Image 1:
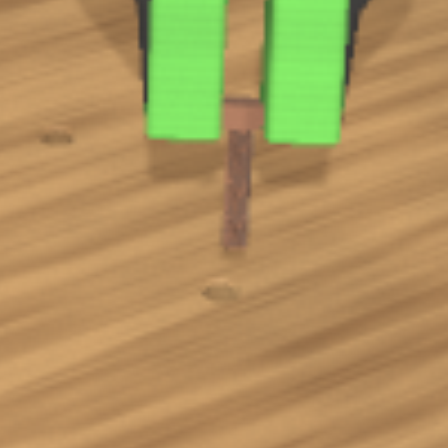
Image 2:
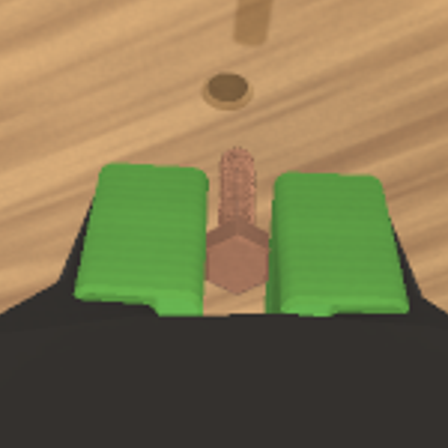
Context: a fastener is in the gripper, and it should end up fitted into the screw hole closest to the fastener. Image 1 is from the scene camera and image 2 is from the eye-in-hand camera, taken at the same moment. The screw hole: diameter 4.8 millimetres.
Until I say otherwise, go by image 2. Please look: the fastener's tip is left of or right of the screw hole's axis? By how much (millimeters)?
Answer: Right, 1.3 mm

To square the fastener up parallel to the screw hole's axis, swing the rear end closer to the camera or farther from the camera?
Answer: Farther

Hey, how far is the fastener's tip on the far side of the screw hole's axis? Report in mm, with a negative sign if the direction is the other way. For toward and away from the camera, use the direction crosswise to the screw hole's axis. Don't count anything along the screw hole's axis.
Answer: 1.9

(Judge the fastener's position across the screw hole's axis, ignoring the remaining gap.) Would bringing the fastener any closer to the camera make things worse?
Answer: No
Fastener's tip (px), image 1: [234, 245]
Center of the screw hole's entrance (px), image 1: [220, 289]
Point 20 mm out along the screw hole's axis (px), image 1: [229, 180]
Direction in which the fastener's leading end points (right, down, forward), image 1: [-0.06, 0.95, 0.31]
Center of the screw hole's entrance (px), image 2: [227, 92]
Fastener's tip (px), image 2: [237, 162]
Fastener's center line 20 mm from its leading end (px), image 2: [237, 257]
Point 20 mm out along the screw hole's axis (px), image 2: [224, 220]
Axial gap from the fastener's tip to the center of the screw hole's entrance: 9.6 mm
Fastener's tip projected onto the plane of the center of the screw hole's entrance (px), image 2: [238, 103]
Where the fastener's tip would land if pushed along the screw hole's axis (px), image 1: [230, 297]

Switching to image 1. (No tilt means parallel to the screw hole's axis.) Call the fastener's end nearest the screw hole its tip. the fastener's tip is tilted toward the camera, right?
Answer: yes

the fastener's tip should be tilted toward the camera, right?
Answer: no
